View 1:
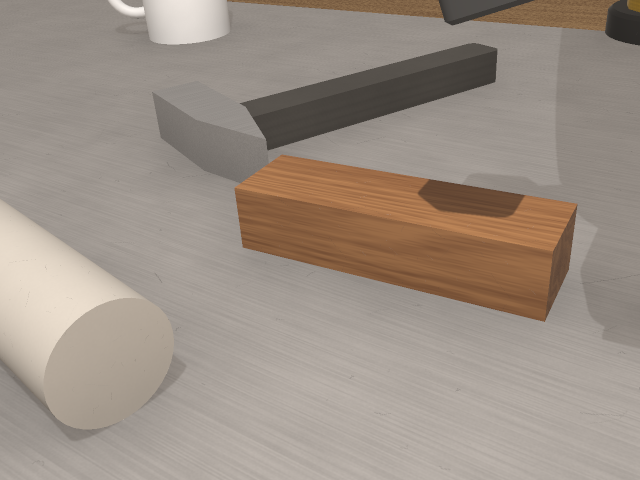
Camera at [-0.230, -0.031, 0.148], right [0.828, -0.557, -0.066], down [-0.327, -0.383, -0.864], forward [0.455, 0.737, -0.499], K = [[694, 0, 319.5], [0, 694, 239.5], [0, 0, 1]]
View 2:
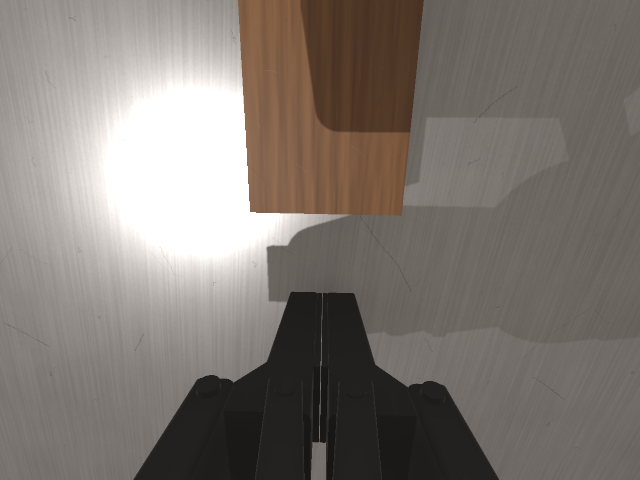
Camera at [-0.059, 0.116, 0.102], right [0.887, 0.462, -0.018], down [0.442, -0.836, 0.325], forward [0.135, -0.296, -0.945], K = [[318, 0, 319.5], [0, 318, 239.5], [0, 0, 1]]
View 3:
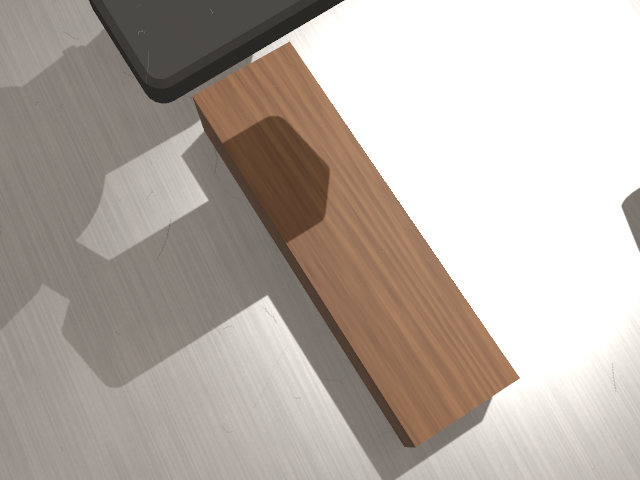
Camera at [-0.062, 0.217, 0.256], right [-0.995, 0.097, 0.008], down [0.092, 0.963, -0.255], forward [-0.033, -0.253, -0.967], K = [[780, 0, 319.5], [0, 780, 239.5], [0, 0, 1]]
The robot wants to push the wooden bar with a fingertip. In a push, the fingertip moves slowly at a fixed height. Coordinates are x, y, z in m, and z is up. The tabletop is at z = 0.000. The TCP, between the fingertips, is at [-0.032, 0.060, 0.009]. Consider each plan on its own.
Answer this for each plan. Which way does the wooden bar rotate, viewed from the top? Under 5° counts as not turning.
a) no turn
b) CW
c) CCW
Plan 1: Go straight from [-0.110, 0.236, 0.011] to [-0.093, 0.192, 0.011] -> a
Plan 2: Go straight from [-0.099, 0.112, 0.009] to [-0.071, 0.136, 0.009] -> c
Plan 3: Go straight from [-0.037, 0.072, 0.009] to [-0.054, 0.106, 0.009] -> a
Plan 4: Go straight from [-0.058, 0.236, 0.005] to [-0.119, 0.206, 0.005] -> c
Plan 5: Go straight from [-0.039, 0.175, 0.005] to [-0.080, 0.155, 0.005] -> a
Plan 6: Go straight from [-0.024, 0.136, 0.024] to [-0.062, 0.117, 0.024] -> b
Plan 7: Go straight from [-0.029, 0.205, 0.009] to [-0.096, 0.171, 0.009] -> c
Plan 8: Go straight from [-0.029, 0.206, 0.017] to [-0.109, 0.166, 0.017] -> c
